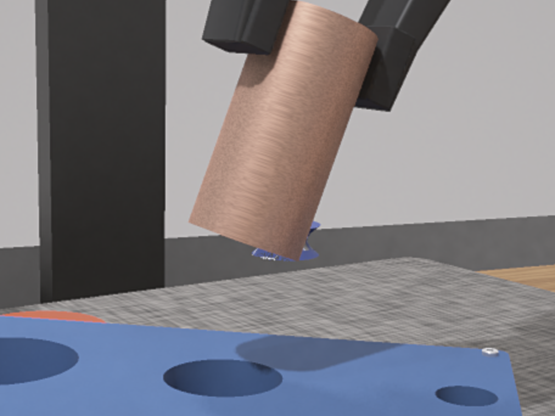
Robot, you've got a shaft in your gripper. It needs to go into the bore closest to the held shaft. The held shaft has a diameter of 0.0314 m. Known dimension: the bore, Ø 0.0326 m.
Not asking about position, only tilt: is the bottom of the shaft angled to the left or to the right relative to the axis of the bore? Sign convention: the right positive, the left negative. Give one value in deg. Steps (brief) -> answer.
Bottom at (243, 241)
50 mm back along its center line: (306, 64)
If it were straight, that would be at (247, 51)
The difference has a component of 60.5 px to the right
At about 3.82 px/mm, that's 60.5 / 3.82 = 15.8 mm
Its back end leans asin(15.8 / 50) = 18° that way, so its bottom points to the left
Answer: -18
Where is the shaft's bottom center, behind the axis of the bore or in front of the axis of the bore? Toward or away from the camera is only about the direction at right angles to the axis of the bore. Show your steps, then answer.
Bottom at (243, 241), bore at (222, 377)
Gap along the axis ≈ 37.0 mm
Pushed straight in, it lands at (240, 374)
Its miss has a component of 3.2 px away from the viewer
Scale that way ≈ 1.15 px/mm
Offset = 3.2 / 1.15 = 2.8 mm
Answer: behind
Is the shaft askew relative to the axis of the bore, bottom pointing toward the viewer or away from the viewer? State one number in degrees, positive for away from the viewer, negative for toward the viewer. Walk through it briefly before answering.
If it were straight, the shaft would be seen about 79° from end-on
It's seen about 89° from end-on
Its back end leans 89 - 79 = 10° away from the viewer, so its bottom points toward the viewer
Answer: -10
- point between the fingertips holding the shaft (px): (297, 76)
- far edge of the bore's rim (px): (223, 359)
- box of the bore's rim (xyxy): [163, 359, 282, 396]
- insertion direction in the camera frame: [-0.02, 0.98, 0.20]
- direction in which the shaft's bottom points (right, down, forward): [-0.34, 0.94, 0.03]
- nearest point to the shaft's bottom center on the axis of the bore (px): (225, 243)
